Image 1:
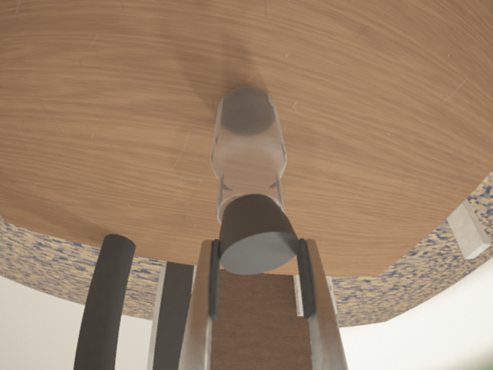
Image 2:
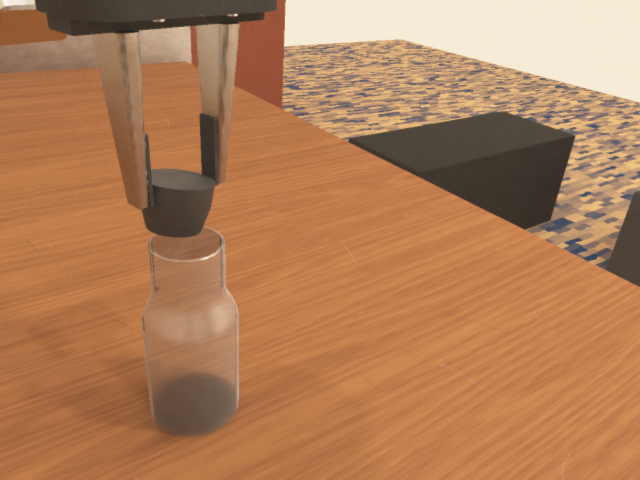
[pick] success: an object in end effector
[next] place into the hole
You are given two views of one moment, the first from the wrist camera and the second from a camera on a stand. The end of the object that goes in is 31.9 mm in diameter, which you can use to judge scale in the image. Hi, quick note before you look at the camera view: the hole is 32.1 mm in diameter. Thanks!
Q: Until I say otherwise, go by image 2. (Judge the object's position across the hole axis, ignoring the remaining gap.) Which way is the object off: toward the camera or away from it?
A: Away from the camera, 7 mm.
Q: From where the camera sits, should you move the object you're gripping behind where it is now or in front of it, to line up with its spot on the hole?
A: In front
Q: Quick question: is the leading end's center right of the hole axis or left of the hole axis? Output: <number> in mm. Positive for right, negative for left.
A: -5
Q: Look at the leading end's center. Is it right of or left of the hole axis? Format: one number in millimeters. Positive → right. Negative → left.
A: -5
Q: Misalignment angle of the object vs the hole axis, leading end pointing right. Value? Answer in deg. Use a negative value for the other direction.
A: -8
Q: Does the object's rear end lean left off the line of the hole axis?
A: no
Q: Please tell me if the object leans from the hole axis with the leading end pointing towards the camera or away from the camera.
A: towards
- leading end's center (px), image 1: (249, 212)
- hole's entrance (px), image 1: (250, 216)
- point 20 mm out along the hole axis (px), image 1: (251, 251)
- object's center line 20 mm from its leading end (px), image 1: (259, 249)
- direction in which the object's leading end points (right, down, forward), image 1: [-0.18, -0.70, 0.69]
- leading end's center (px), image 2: (173, 227)
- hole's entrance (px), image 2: (186, 241)
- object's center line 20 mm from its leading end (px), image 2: (177, 186)
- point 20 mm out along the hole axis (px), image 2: (184, 202)
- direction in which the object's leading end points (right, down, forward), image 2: [-0.16, 0.93, 0.34]
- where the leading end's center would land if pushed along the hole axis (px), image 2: (174, 235)
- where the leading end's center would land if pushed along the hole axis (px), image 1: (249, 205)
